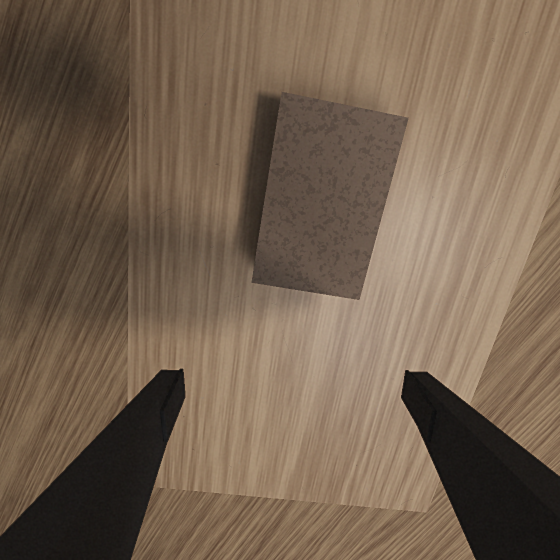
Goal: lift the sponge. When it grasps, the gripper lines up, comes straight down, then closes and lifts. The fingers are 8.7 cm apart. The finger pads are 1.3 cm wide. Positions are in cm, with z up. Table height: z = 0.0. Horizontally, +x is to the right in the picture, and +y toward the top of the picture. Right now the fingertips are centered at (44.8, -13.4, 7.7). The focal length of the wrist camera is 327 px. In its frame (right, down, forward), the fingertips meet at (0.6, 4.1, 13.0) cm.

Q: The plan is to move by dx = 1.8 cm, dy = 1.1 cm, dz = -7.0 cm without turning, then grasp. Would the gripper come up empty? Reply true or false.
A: true

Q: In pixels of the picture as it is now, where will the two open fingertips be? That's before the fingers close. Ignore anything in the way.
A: (243, 293) and (389, 295)

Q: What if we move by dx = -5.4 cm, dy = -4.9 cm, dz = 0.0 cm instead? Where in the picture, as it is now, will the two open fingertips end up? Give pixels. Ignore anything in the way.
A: (72, 478) and (270, 478)

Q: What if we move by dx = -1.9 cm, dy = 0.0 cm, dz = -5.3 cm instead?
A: (175, 324) and (332, 325)

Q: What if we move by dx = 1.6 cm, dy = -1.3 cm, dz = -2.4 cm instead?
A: (233, 374) and (413, 375)

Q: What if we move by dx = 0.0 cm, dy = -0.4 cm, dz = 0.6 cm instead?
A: (181, 400) and (407, 401)

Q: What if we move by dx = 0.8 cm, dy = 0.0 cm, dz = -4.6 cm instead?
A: (223, 329) and (385, 330)
